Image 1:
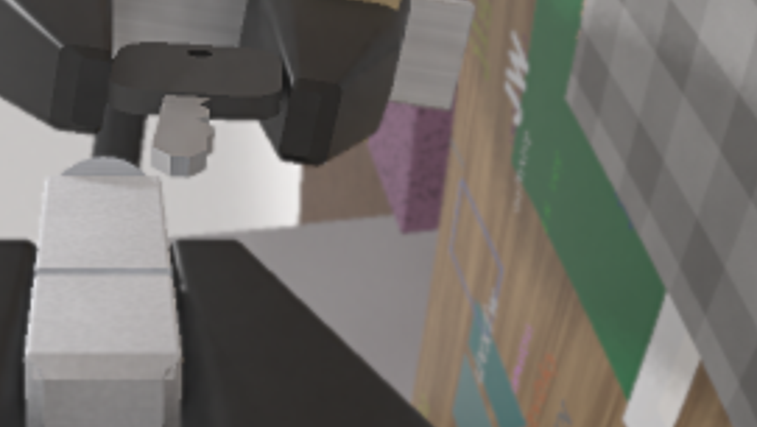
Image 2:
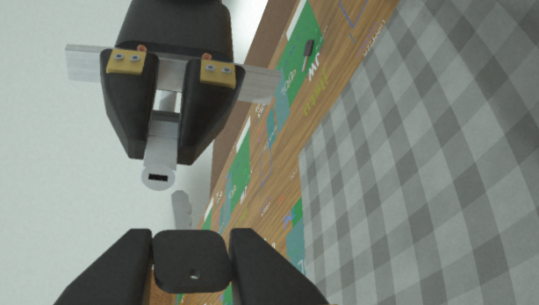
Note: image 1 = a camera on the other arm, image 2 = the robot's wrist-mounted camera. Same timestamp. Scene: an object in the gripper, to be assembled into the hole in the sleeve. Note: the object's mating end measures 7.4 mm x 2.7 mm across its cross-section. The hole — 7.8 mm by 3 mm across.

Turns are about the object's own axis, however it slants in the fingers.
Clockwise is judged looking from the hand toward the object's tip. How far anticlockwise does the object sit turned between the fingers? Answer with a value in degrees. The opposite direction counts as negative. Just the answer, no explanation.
-7
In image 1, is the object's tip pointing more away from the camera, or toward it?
toward
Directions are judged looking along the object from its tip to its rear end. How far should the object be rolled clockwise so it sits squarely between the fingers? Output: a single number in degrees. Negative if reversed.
7
